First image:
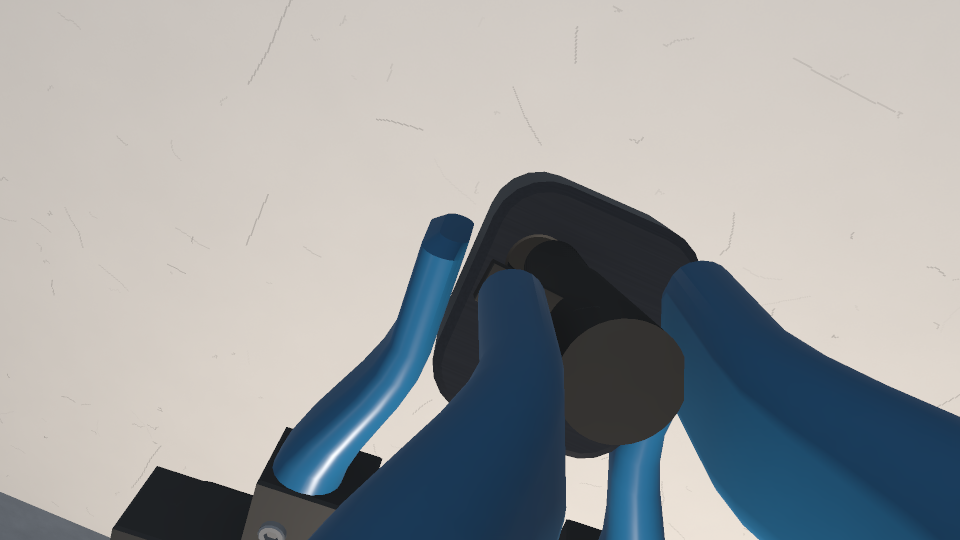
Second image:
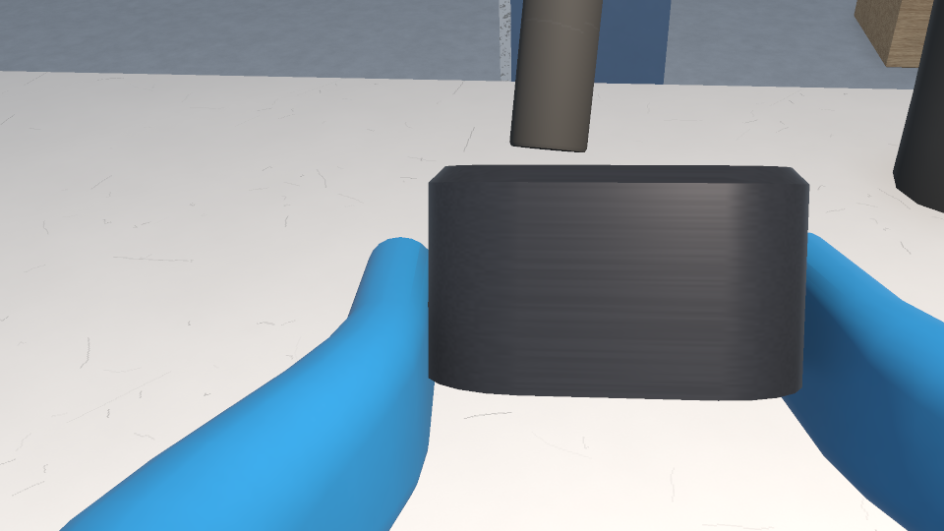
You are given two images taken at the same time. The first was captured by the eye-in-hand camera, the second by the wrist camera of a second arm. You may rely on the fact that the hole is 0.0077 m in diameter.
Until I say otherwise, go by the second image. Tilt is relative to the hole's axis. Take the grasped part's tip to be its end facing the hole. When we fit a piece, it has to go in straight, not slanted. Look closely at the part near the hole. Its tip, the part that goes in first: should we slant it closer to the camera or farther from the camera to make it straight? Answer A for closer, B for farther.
A
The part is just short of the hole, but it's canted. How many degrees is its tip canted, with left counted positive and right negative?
+5°
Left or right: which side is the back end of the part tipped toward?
Right
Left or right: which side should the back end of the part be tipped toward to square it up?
Left
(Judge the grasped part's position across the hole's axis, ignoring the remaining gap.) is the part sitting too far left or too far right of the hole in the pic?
too far right
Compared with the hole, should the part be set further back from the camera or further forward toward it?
Further forward
